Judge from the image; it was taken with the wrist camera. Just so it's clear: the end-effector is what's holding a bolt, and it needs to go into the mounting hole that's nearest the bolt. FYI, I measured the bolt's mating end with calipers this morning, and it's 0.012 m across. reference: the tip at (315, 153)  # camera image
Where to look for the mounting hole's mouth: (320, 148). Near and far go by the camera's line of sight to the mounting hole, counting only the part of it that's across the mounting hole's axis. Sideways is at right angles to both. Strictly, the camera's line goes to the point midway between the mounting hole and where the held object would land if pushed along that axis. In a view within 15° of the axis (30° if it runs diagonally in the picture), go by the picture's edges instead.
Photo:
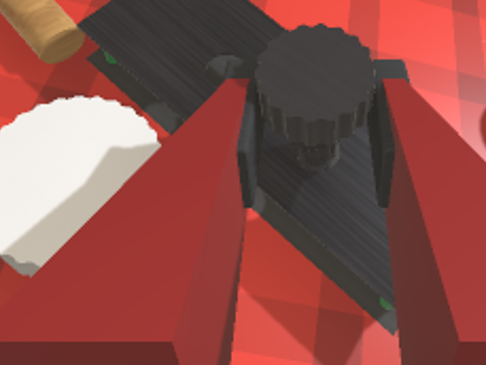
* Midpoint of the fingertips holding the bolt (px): (315, 87)
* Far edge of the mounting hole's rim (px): (329, 130)
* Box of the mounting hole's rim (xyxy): [298, 128, 341, 169]
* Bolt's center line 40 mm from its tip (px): (315, 77)
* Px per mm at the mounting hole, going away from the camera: 3.0
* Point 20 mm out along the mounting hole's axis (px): (332, 124)
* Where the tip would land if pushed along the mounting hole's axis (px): (315, 155)

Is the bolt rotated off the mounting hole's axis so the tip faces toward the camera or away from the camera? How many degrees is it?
Toward, 3 degrees

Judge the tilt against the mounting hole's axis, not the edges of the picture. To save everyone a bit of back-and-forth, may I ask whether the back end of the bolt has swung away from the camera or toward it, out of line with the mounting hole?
Away

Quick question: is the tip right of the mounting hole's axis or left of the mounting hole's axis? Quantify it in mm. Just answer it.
Left, 0.3 mm

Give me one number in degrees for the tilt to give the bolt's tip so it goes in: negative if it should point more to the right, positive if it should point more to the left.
+12°

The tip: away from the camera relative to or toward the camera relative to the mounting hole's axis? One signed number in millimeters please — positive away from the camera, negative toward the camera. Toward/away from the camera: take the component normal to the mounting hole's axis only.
-2.7

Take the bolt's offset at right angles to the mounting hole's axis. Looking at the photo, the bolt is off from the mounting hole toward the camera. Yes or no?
Yes
